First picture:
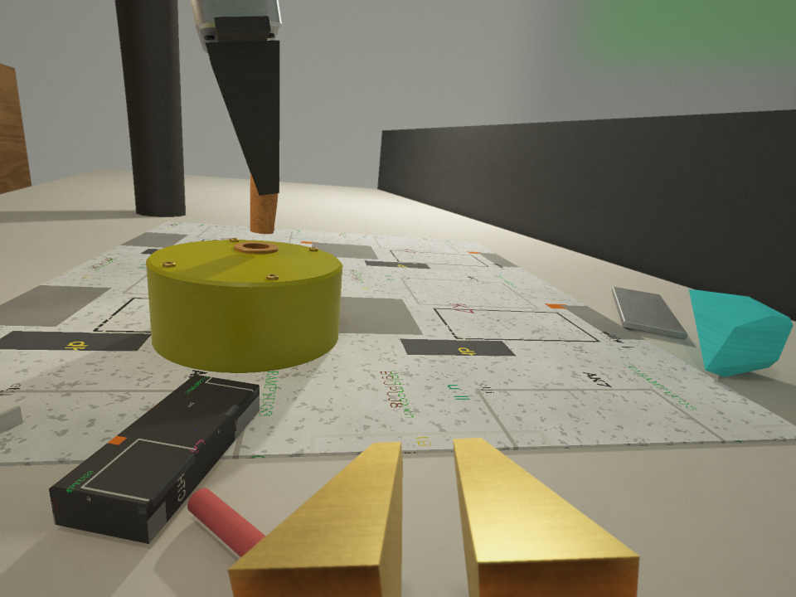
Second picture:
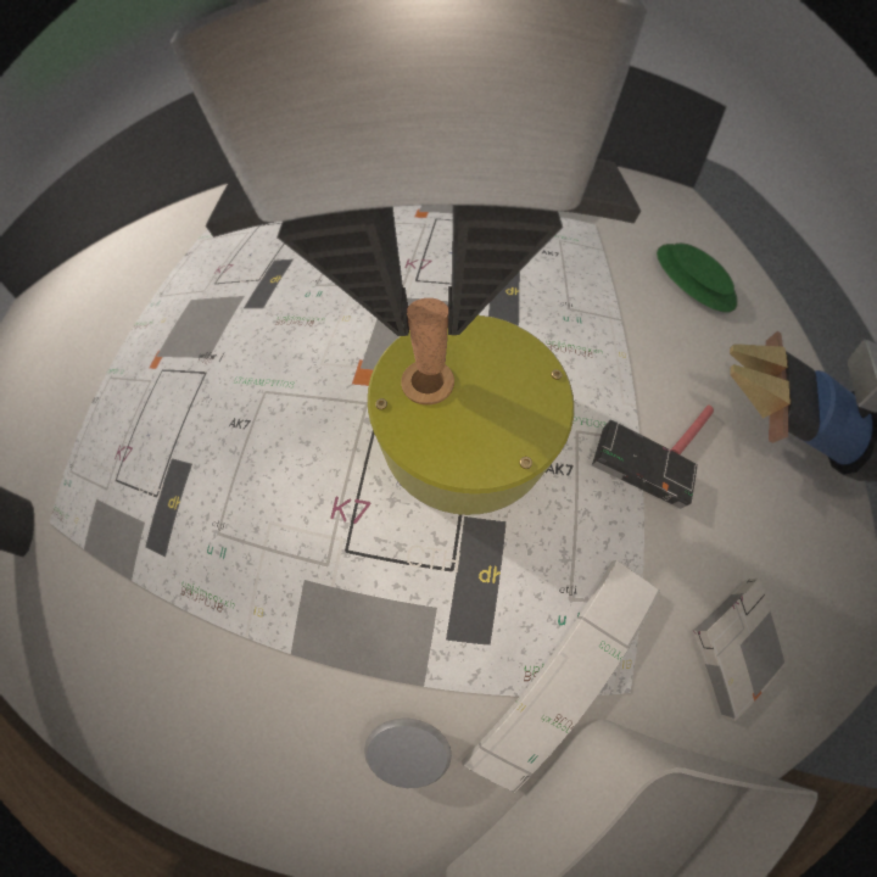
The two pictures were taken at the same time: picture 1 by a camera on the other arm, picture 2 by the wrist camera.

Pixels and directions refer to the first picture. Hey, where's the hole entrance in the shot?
(256, 246)

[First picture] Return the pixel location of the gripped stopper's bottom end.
(261, 231)

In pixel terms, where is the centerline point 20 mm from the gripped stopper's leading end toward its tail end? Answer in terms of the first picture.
(263, 200)

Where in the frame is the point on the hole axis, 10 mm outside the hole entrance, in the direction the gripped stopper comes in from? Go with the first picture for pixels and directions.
(256, 230)

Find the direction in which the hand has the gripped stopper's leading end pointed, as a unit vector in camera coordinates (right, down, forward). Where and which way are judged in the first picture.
[-0.14, 0.95, 0.28]

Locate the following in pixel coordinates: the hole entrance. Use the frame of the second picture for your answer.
(427, 379)

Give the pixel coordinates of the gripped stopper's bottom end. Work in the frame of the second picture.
(430, 363)

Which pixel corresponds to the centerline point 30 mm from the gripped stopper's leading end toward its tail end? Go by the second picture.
(428, 319)

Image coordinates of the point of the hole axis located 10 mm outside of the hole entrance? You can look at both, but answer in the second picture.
(426, 368)

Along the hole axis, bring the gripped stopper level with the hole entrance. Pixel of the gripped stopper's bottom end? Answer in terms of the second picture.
(431, 374)

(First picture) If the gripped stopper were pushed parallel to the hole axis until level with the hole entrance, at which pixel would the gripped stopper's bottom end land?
(261, 246)

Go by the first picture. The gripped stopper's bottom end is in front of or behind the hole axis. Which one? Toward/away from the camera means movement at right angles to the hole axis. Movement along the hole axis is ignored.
in front

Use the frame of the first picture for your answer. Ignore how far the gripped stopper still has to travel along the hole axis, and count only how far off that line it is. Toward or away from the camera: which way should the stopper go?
Away from the camera

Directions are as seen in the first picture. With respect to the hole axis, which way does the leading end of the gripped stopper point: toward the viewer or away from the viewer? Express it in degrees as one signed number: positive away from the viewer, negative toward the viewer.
-1

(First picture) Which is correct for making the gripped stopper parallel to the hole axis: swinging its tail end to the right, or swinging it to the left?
left

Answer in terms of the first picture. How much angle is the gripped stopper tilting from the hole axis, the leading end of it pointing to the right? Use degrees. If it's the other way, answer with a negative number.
-3

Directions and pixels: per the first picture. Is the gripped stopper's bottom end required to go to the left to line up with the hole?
yes
